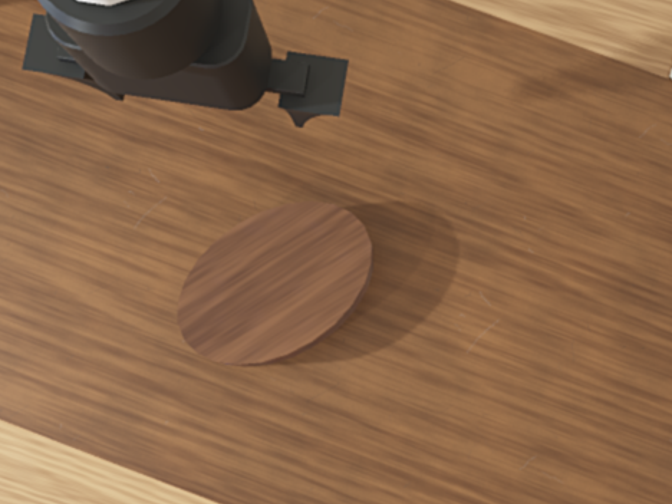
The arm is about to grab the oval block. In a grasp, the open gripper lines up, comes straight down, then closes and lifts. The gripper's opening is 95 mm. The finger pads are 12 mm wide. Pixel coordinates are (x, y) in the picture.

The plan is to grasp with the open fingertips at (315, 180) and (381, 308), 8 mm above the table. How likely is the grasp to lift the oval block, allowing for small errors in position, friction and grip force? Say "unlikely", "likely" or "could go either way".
could go either way
